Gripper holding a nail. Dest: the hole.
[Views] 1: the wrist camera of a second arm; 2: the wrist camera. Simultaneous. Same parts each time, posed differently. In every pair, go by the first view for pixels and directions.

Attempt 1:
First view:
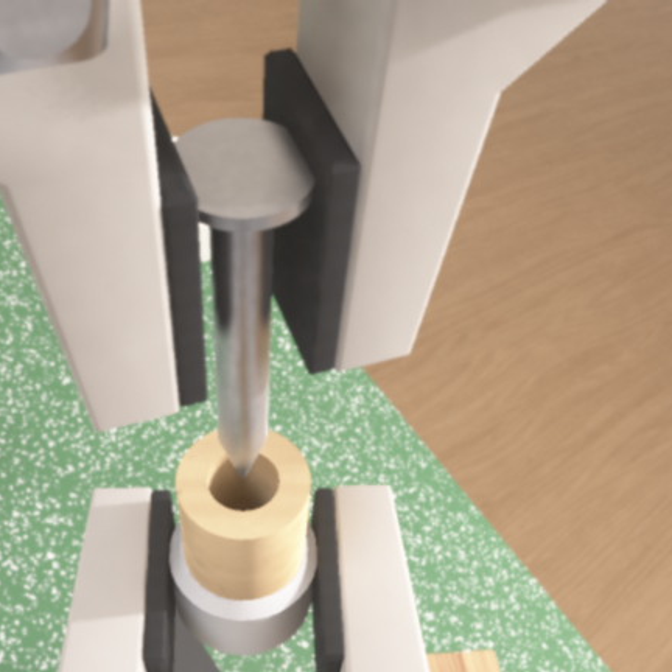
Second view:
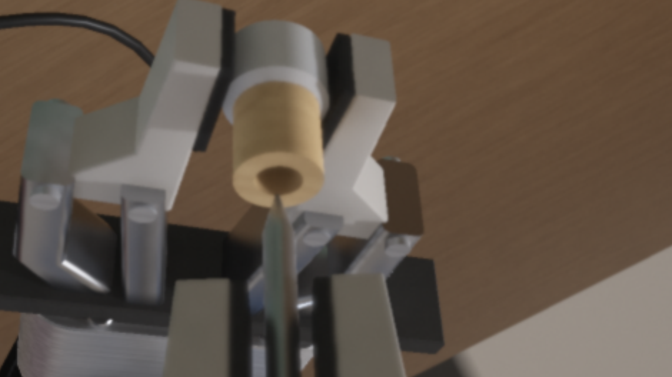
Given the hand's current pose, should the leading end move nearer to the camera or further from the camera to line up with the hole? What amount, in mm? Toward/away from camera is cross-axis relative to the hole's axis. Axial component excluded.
0.6 mm further
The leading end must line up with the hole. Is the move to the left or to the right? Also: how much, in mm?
0.1 mm right
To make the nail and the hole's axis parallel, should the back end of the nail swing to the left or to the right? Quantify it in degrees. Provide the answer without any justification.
0 deg
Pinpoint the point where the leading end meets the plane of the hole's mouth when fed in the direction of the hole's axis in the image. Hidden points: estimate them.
(242, 486)

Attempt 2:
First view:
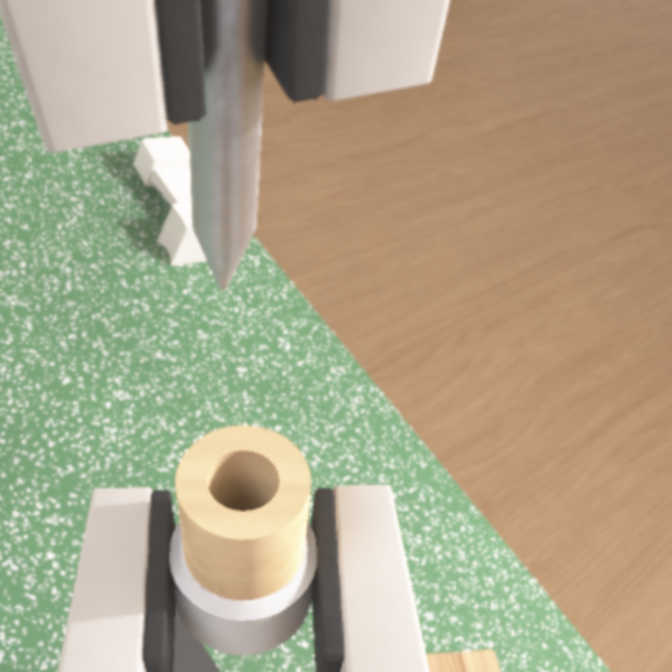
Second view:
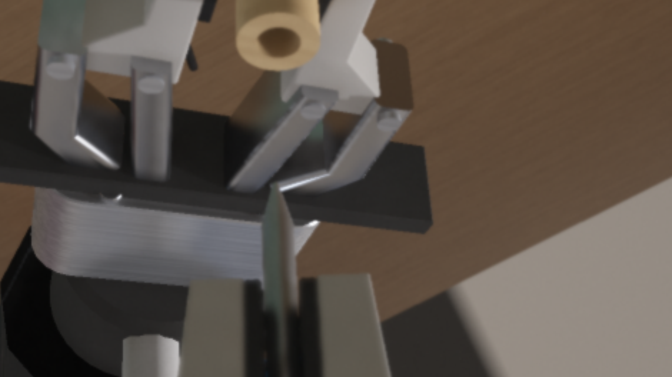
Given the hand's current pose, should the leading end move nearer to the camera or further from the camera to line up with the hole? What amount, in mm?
0.2 mm nearer
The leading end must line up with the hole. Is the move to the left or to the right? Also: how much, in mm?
1.4 mm right
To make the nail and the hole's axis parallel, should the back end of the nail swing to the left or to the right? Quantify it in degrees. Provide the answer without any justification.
1 deg left
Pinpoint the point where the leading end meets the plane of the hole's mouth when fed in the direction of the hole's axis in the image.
(228, 478)

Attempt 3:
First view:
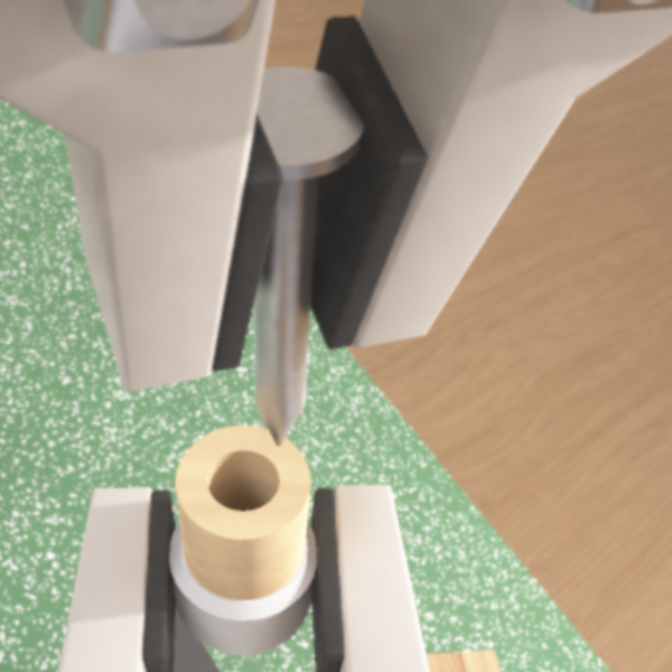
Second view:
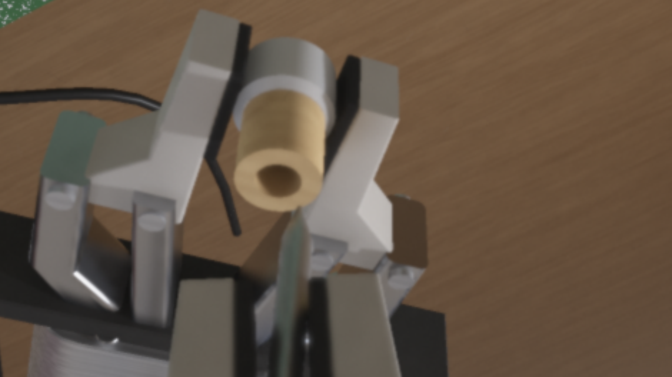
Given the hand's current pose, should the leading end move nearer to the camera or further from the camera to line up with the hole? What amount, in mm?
1.0 mm nearer
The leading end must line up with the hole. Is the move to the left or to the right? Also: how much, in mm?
3.1 mm left
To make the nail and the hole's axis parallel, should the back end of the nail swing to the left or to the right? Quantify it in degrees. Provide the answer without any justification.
1 deg right
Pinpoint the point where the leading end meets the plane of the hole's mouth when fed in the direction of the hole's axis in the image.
(277, 472)

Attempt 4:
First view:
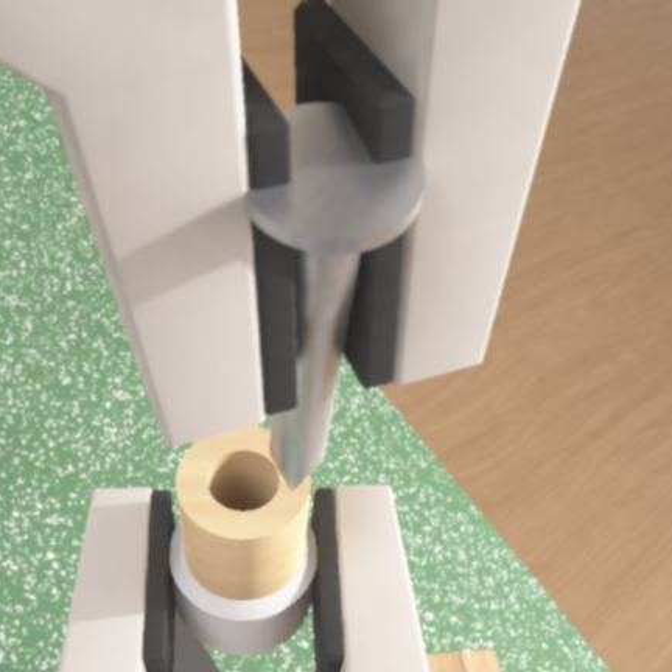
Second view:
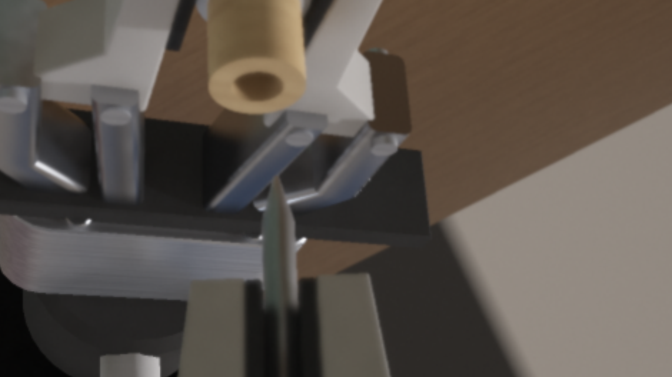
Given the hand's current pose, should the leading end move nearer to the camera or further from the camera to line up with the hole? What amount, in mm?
6.2 mm further
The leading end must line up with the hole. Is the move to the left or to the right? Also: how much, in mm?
4.2 mm left
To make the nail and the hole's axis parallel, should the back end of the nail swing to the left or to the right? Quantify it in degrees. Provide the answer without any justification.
1 deg left
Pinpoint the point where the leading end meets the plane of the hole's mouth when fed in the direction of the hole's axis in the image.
(288, 541)

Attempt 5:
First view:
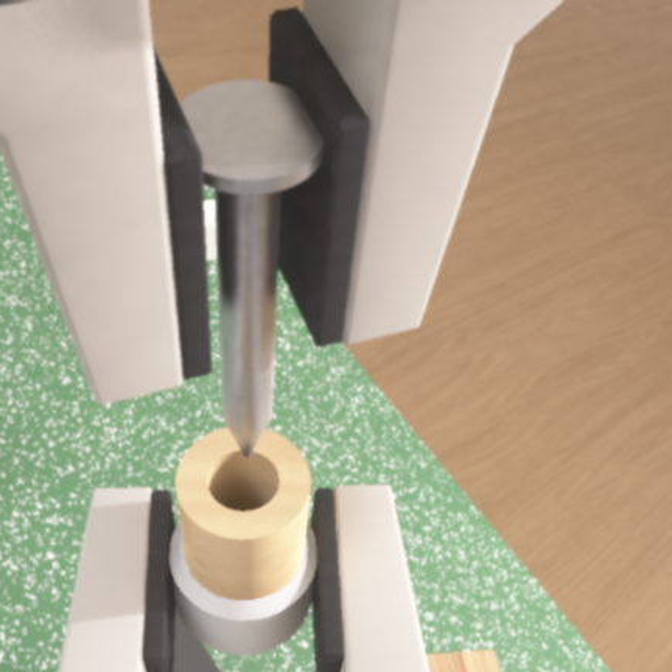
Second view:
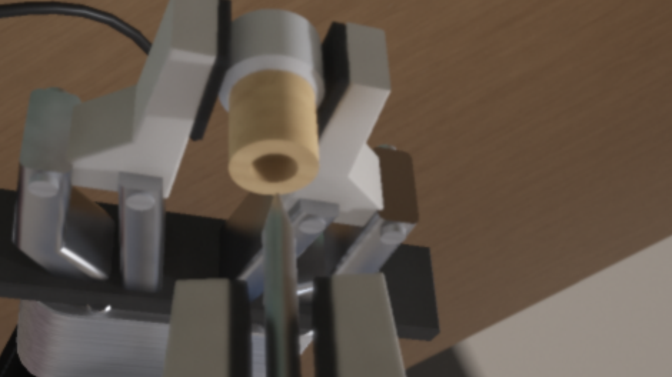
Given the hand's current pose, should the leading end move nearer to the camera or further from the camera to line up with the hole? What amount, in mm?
0.0 mm
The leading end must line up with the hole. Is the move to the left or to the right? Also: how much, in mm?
0.3 mm left
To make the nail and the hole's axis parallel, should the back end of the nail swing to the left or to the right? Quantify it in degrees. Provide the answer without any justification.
0 deg
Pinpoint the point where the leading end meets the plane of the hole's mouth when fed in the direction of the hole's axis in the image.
(246, 480)
